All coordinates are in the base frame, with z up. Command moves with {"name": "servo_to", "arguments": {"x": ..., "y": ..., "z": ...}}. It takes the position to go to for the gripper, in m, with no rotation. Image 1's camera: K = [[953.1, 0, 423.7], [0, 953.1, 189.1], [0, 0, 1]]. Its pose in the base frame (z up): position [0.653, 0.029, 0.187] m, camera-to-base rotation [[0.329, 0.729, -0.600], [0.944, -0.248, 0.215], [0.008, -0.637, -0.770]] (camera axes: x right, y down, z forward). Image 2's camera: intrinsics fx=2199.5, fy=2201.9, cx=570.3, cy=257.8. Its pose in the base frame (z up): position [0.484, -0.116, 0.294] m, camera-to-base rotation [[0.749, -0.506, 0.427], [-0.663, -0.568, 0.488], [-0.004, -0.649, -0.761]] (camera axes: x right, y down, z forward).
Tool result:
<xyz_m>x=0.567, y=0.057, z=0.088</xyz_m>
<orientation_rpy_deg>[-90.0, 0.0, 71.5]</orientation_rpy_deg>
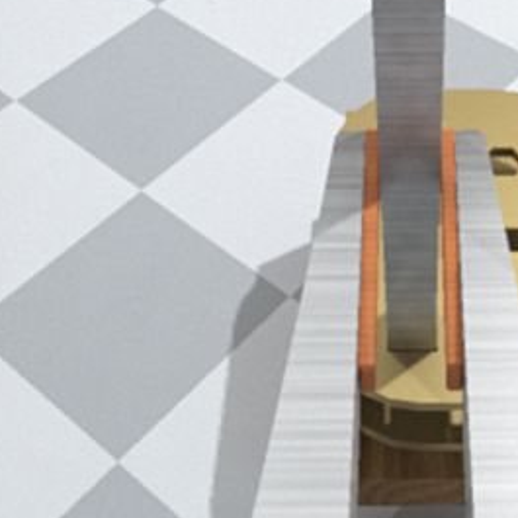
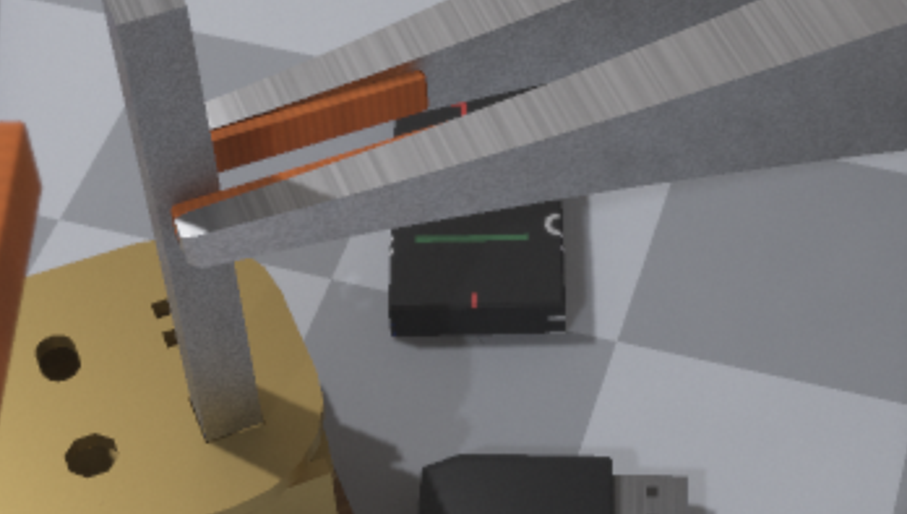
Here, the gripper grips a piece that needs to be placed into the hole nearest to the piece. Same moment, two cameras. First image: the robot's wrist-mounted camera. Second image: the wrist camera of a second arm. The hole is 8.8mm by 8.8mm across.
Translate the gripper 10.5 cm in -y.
{"name": "servo_to", "arguments": {"x": 0.567, "y": -0.048, "z": 0.088}}

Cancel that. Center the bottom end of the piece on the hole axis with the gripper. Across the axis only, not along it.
{"name": "servo_to", "arguments": {"x": 0.567, "y": 0.057, "z": 0.088}}

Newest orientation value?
[-90.0, 0.0, 71.5]
